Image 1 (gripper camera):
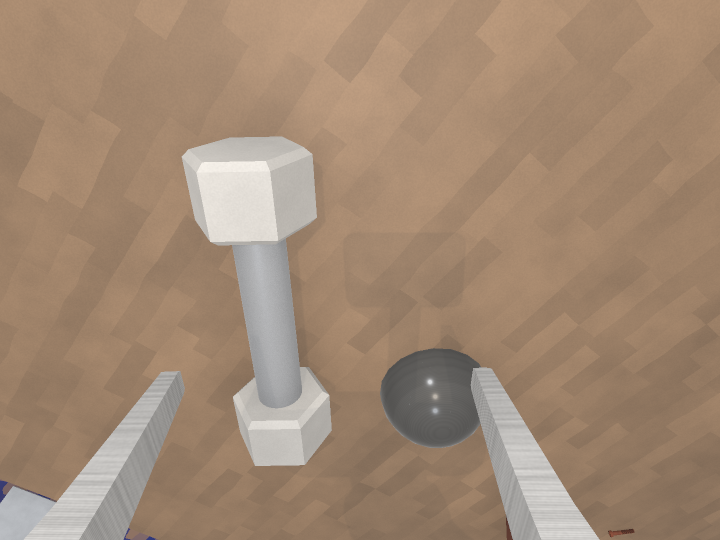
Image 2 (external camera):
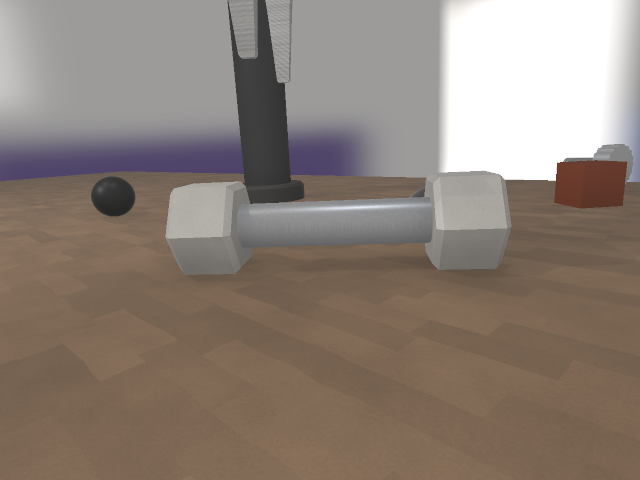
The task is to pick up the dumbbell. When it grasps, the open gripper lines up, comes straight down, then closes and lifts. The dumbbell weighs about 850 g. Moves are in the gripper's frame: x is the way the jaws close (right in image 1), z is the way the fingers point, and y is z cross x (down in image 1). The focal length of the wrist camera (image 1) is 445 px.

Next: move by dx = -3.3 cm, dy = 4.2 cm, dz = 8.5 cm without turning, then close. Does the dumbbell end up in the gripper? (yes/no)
yes

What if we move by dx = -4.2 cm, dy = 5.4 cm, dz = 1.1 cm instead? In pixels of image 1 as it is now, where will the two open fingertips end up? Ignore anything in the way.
(110, 470) and (337, 468)

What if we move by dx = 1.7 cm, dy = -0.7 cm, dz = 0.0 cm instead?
(235, 360) and (532, 357)

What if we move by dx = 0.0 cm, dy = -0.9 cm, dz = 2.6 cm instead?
(203, 304) and (457, 301)

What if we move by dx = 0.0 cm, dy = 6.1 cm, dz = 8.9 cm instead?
(262, 348) and (421, 347)

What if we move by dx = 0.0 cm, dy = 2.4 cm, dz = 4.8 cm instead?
(234, 342) and (439, 340)

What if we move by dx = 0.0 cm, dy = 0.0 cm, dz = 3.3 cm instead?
(214, 314) and (450, 312)

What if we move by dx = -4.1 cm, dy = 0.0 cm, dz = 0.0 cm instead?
(43, 381) and (333, 378)

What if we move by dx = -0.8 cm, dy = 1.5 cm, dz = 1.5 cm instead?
(181, 382) and (432, 380)
